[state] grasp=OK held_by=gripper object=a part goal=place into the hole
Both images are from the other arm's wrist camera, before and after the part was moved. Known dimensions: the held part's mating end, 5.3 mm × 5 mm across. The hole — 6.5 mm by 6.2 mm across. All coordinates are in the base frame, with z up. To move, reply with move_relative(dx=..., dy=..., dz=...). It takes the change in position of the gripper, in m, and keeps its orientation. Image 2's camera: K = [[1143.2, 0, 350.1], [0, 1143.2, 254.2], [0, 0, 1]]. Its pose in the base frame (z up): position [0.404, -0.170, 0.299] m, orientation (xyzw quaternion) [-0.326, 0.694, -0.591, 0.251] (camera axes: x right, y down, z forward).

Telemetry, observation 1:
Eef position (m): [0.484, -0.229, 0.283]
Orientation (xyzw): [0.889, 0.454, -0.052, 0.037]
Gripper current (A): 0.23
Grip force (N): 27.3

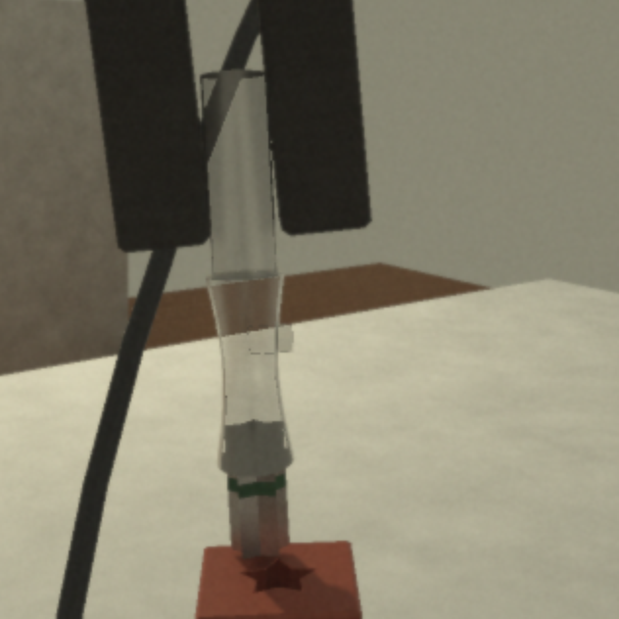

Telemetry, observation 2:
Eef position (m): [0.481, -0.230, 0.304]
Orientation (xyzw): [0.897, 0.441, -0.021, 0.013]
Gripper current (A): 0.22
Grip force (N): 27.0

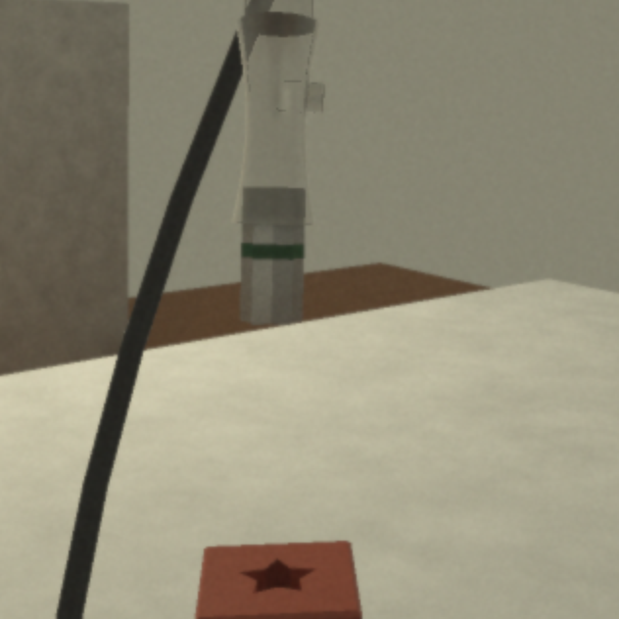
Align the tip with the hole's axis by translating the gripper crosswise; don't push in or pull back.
move_relative(dx=-0.001, dy=0.001, dz=0.000)
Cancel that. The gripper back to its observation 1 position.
move_relative(dx=0.003, dy=0.001, dz=-0.021)
